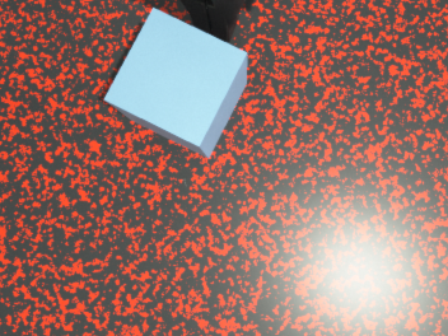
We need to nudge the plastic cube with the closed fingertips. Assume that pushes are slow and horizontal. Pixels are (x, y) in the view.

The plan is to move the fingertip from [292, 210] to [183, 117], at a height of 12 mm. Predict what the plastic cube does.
It slides, and turns clockwise by about 35° (seen from above).
